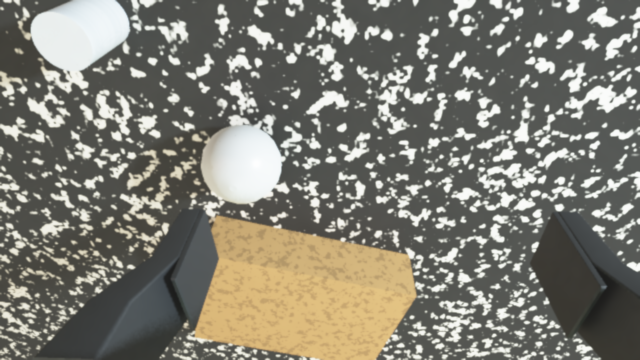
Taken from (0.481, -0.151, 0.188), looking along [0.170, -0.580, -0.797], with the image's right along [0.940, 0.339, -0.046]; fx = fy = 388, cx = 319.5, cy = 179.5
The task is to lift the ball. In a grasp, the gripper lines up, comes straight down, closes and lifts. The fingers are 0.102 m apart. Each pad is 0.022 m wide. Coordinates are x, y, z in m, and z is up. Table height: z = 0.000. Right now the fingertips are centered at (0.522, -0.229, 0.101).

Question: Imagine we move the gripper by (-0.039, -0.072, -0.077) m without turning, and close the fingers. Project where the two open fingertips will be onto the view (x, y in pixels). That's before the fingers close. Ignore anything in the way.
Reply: (158, 201) and (337, 203)

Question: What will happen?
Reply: It slips out of the fingers as they lift.

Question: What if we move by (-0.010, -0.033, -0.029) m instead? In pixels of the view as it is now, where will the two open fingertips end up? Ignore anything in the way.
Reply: (194, 230) and (437, 233)

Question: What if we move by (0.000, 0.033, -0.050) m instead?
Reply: (264, 80) and (545, 77)

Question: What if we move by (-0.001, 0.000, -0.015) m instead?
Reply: (221, 203) and (519, 205)
